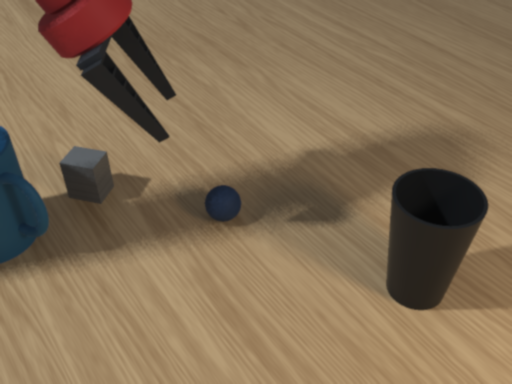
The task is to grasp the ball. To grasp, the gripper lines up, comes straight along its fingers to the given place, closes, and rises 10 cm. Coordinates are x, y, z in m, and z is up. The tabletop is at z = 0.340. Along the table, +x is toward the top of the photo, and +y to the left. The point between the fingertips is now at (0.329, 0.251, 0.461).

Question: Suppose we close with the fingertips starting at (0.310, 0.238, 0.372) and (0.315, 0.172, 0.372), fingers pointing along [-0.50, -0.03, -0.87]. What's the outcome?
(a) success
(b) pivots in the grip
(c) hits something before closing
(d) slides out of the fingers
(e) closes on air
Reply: d
